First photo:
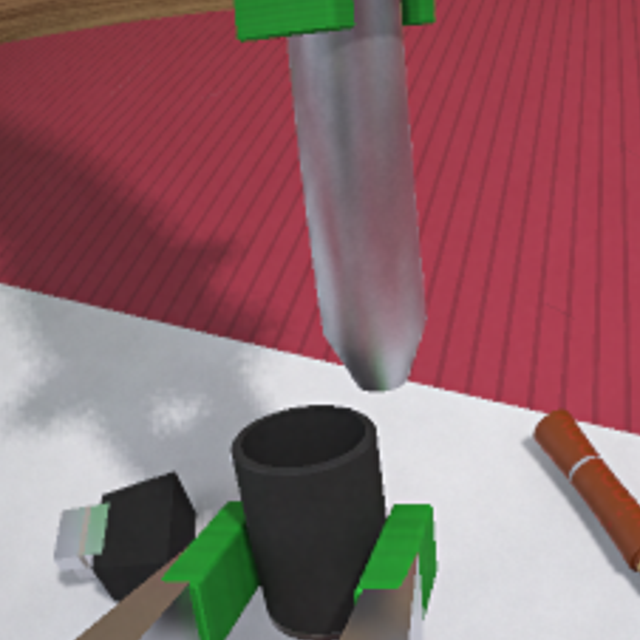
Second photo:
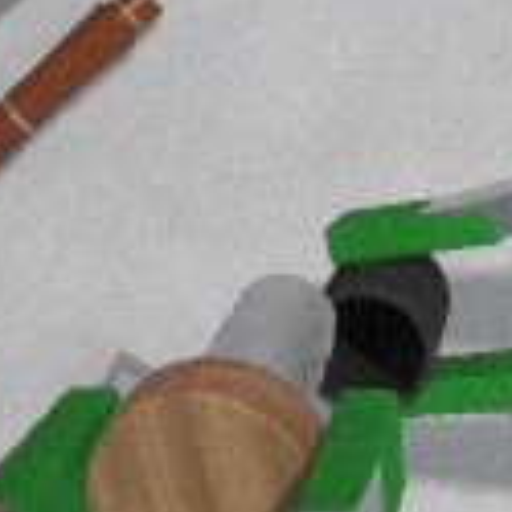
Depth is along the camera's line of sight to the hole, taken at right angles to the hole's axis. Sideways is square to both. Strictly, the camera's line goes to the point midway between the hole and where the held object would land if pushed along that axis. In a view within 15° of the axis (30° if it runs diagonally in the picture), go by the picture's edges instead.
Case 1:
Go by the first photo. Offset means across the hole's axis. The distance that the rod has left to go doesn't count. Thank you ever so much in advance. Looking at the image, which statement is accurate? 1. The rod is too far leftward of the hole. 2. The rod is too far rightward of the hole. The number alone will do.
2

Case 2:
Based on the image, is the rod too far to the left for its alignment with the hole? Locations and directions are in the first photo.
No

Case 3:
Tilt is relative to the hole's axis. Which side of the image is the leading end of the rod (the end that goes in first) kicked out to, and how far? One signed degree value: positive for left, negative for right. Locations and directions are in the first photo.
-2°

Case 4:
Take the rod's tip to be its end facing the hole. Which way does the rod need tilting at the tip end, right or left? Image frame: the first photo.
Left

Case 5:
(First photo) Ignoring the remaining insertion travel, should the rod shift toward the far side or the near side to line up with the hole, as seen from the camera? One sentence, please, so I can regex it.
It should shift toward the near side.

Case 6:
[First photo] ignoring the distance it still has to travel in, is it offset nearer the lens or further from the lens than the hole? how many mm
further from the lens, 6 mm

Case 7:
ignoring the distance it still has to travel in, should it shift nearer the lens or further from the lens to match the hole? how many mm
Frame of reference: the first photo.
nearer the lens, 6 mm

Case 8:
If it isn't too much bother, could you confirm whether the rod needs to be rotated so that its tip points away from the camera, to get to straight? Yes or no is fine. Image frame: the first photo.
No

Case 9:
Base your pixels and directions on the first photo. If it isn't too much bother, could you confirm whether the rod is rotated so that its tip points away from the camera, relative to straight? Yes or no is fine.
Yes

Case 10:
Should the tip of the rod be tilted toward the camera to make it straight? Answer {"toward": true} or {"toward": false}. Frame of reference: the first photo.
{"toward": true}
